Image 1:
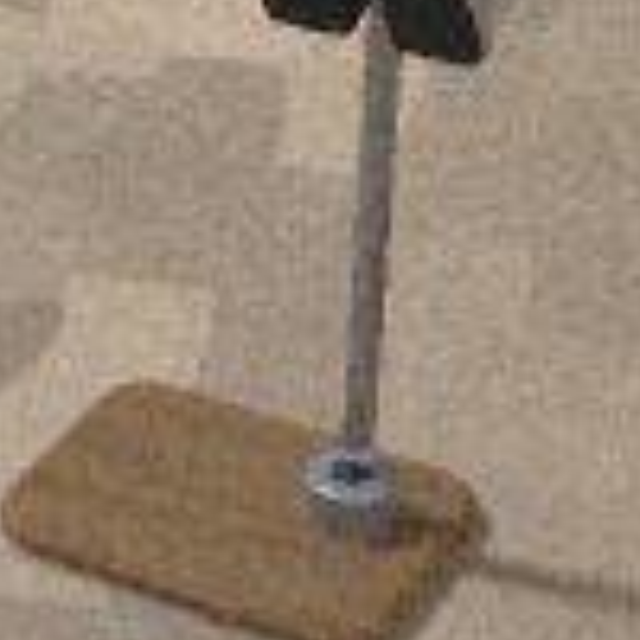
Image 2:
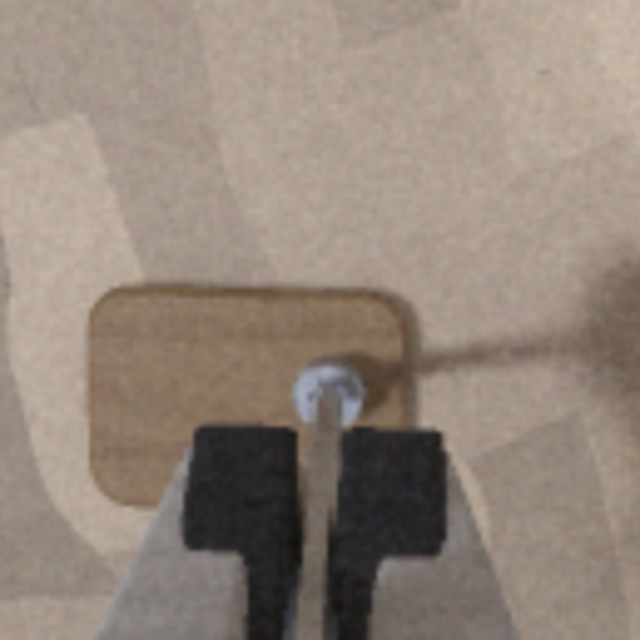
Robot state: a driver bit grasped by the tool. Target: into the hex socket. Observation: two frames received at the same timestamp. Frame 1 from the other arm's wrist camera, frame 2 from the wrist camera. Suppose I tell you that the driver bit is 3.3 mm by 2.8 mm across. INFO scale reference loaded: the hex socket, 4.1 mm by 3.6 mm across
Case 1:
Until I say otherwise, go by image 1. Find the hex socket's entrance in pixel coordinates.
[352, 470]

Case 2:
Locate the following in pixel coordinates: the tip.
[357, 444]

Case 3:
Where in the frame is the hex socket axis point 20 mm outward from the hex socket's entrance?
[362, 277]

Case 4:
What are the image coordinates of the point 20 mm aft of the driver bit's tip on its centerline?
[370, 251]

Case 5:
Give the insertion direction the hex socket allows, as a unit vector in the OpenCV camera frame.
[0.01, 0.86, 0.51]

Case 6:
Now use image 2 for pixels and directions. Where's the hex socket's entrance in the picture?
[328, 398]

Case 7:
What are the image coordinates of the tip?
[327, 394]

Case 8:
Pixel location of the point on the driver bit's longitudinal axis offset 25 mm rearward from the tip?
[322, 455]

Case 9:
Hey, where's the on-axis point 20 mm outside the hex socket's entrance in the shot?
[322, 443]

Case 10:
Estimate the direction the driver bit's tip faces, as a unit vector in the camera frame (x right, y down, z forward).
[-0.01, 0.00, 1.00]

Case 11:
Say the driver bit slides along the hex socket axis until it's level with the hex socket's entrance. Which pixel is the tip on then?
[327, 390]

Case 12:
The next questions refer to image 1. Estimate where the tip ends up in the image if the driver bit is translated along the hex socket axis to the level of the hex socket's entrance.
[355, 465]

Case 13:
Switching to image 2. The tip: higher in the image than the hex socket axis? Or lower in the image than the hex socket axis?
higher

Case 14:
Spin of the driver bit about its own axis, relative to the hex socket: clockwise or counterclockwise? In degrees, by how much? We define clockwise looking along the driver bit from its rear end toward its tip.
Can't tell exactly from this view: somewhere between 20° clockwise and 22° counterclockwise. A closer look or another angle would help.

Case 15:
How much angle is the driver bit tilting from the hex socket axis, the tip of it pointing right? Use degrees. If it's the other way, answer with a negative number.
-1

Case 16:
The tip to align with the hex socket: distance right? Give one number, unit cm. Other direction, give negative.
0.0
